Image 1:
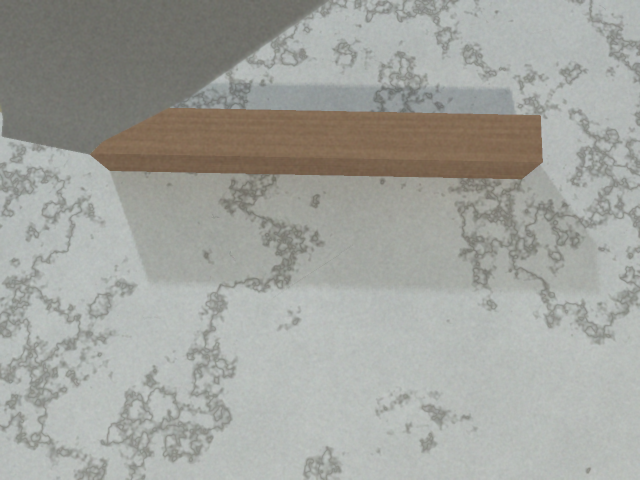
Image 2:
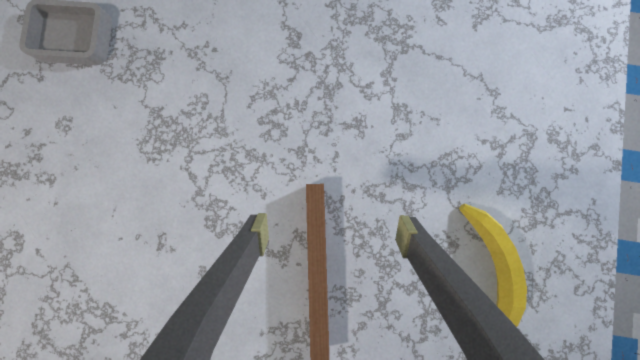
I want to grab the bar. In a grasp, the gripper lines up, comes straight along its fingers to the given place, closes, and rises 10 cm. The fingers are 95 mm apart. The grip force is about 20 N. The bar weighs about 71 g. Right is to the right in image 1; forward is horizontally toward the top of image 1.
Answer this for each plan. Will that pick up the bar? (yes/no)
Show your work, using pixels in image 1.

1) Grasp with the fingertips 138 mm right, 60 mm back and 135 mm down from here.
Open fingertips: (481, 344) and (484, 145)
Their height above the table: 3 mm
Way in: a finger hits the bar at (541, 129).
Answer: no
